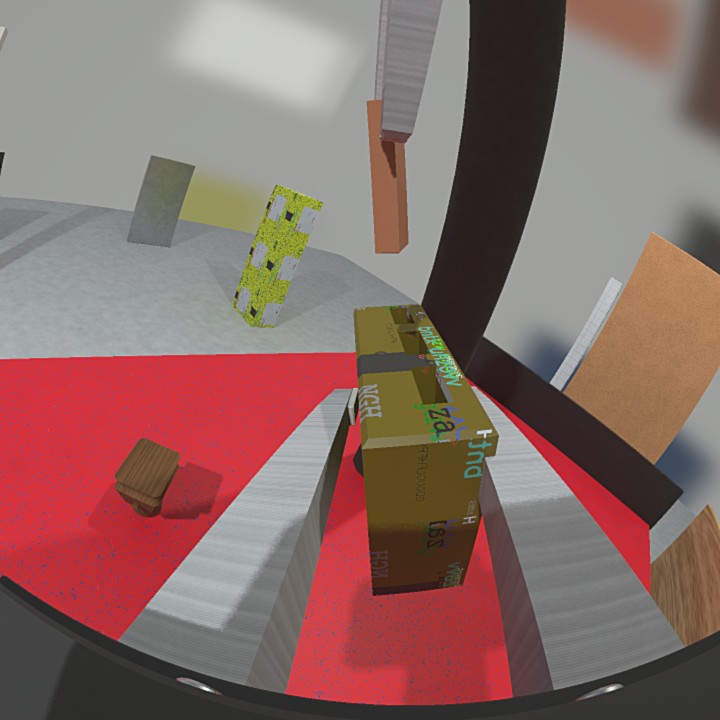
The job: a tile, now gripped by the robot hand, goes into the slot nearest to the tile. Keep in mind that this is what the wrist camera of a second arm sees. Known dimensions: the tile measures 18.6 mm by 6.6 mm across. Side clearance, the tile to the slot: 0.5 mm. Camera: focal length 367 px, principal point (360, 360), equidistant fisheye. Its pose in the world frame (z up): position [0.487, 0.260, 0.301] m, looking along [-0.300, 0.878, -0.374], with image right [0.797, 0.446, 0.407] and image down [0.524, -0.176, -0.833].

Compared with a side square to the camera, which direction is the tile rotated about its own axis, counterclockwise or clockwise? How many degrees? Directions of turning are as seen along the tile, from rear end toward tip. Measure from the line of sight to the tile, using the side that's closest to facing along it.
clockwise, 10.0°
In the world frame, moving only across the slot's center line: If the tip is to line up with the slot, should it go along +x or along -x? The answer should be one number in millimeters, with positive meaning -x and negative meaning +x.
-3.1
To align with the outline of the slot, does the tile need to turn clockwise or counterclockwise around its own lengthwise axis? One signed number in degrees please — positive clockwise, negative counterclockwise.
-16.7
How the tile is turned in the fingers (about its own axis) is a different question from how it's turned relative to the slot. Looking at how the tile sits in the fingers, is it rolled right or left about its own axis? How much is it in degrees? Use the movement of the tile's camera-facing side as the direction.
left, 16.7°
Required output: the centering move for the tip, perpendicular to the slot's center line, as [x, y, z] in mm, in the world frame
[3.1, 5.0, 2.8]
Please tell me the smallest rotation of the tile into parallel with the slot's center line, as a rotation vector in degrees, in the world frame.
[0, 0, 0]
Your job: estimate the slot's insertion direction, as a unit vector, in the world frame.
[0.39, 0.24, -0.89]
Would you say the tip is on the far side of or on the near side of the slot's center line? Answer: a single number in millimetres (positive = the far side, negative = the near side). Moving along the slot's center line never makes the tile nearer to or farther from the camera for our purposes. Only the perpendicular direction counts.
-3.4
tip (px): (393, 248)
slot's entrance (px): (413, 342)
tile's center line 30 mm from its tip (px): (388, 145)
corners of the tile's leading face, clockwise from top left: (375, 253), (387, 244), (408, 244), (399, 253)
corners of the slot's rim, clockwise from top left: (397, 332), (419, 330), (430, 354), (406, 355)
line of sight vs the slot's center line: 67.0°
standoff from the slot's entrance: 31.2 mm
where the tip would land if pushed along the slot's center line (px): (396, 346)
